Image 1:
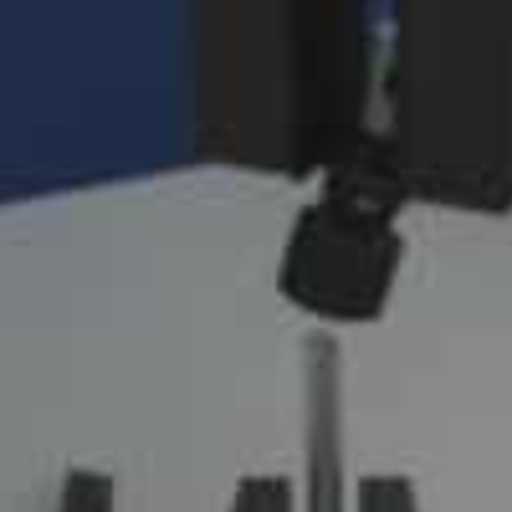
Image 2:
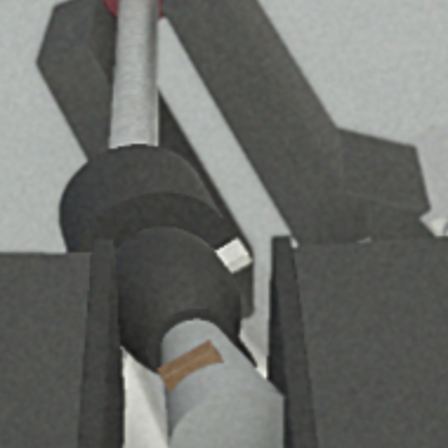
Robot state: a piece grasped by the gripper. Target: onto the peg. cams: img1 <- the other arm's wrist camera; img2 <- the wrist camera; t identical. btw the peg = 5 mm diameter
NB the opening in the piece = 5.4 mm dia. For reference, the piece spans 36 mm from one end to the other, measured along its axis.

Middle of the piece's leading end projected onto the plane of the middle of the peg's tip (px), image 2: [132, 178]
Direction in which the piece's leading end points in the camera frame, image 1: [-0.30, 0.91, 0.30]
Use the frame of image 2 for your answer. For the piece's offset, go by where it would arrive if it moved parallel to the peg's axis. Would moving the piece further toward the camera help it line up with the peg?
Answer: No
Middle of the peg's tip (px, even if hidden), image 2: [132, 190]
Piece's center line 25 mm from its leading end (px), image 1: [387, 120]
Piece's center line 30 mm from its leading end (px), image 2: [212, 391]
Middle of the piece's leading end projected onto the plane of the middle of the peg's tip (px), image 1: [328, 329]
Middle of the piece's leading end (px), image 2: [131, 208]
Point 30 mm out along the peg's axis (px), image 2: [123, 422]
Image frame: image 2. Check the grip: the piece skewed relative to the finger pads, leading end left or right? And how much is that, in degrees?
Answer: Left, 13.4°
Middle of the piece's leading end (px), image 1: [328, 298]
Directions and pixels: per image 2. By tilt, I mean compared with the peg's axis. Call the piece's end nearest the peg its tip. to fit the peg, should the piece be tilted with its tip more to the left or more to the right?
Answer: right
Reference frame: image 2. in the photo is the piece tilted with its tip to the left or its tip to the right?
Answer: left
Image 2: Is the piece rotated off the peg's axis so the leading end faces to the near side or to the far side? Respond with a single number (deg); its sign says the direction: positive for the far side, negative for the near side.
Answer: 13.3
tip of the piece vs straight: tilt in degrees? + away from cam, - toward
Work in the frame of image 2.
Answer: +13.3°
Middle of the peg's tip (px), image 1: [322, 334]
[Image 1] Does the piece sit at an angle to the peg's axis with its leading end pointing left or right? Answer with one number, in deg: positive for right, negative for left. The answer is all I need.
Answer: -17.5
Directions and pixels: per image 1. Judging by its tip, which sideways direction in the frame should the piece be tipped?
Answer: Right
